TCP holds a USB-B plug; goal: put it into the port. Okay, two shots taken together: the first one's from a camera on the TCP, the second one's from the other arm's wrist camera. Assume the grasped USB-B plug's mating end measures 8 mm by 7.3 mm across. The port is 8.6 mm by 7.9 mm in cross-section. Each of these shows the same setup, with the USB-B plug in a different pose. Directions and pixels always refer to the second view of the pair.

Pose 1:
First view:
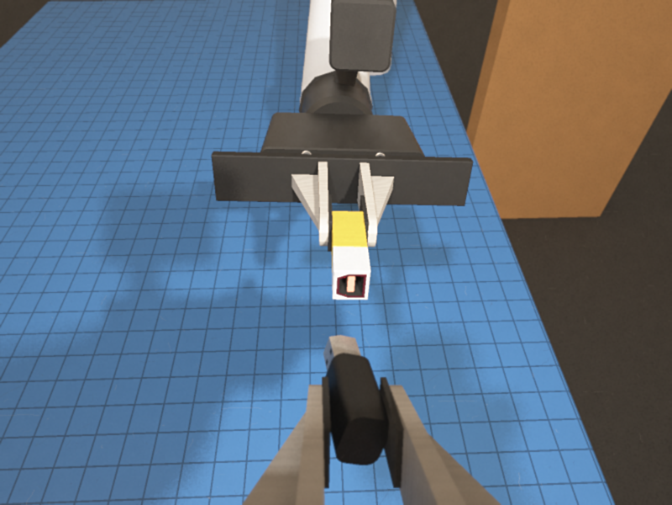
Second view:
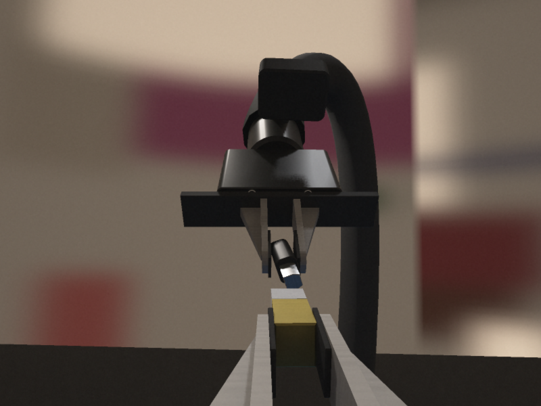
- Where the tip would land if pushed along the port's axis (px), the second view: [300, 301]

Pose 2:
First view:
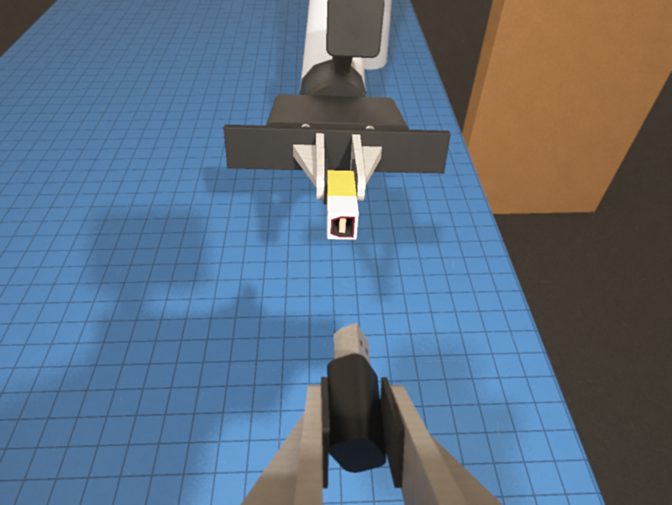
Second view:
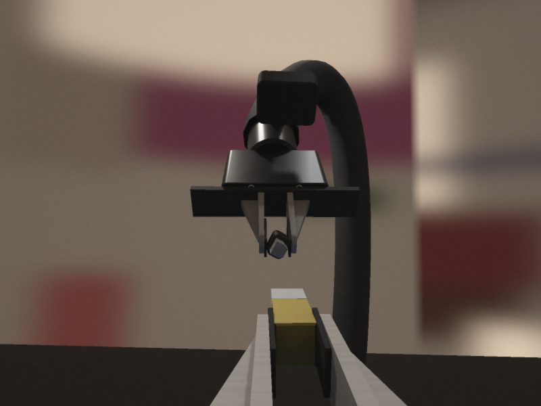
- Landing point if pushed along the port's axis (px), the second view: [288, 280]
